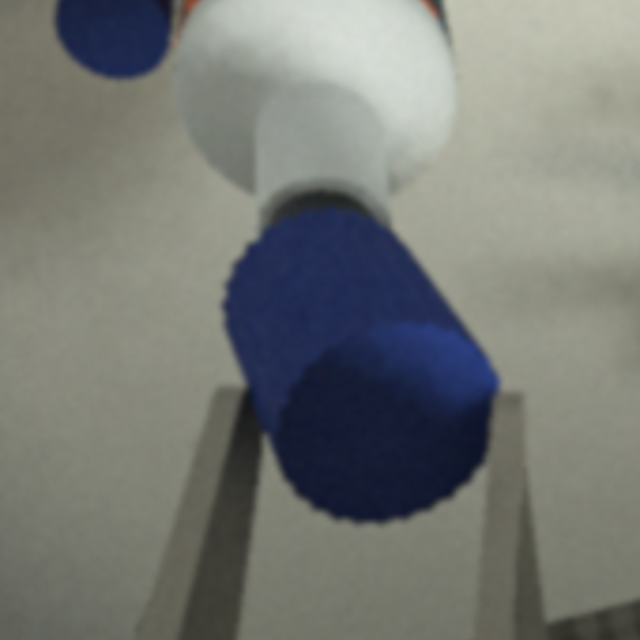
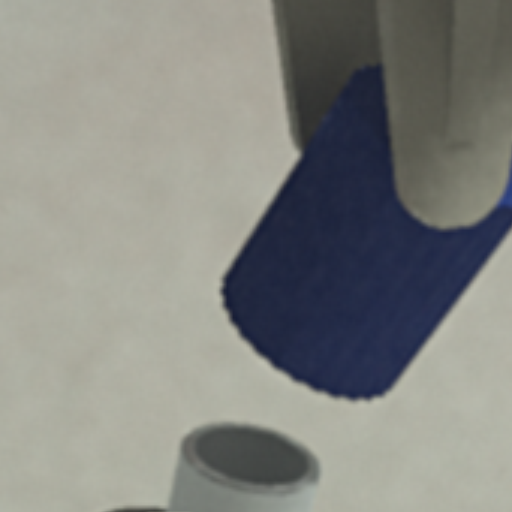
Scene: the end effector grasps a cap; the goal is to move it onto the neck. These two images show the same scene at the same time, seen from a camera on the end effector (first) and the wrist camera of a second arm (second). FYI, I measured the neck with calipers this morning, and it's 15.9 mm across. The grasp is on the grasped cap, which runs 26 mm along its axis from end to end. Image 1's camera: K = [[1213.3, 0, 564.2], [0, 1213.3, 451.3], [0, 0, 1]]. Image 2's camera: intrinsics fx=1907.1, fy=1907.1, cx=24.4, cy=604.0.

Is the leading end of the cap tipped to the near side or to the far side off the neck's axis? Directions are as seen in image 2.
far side
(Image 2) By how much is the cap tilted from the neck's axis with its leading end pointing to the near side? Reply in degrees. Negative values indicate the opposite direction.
-7
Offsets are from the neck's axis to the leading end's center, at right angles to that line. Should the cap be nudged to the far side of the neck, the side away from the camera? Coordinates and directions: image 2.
No
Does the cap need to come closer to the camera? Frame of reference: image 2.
Yes.
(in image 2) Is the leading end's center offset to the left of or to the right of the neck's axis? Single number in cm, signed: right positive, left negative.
0.29
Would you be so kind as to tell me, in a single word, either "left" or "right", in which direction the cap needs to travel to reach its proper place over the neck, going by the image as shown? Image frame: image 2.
left
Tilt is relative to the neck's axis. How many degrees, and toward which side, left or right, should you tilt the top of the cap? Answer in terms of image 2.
19 degrees, left
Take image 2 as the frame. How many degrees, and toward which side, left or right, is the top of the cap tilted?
19 degrees, right
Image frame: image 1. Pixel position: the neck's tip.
[324, 234]
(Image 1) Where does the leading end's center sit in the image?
[324, 303]
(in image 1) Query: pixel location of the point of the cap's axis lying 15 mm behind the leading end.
[361, 369]
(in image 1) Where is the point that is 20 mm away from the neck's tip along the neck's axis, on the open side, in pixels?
[328, 353]
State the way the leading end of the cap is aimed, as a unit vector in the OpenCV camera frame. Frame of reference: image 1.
[-0.39, -0.53, 0.75]
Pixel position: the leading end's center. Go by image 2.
[309, 329]
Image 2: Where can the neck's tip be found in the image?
[251, 455]
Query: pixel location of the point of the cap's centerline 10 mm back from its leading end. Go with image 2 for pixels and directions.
[358, 258]
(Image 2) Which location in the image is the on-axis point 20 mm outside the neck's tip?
[290, 289]
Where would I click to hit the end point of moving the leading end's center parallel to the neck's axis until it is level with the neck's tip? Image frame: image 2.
[278, 456]
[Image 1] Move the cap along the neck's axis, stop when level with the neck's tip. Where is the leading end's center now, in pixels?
[321, 212]
